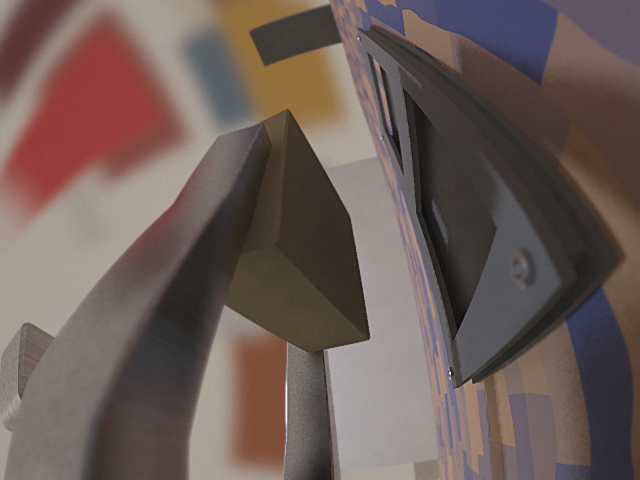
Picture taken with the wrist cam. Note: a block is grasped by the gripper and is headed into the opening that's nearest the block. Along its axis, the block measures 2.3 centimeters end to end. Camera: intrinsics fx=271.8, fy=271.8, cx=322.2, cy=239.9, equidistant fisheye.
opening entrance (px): (437, 217)
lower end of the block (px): (331, 223)
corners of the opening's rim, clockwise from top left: (402, 86), (497, 228), (452, 342), (416, 213)
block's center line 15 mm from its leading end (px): (285, 239)
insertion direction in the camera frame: [0.96, -0.20, -0.21]
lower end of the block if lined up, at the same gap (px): (336, 238)

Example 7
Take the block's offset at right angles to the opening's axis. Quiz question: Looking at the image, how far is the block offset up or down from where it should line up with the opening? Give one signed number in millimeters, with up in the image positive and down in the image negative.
+5 mm

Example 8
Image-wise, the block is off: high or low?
High

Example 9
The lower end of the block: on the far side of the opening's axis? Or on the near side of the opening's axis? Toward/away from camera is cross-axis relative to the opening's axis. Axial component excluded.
near side

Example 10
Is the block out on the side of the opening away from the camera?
No

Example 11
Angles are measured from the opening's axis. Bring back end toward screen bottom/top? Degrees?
Toward screen top, 7°

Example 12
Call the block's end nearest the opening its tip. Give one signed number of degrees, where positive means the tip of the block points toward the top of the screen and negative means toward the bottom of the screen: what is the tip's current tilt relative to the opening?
7

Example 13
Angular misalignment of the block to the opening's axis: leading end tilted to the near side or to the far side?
near side

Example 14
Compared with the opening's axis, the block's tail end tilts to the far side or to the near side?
far side
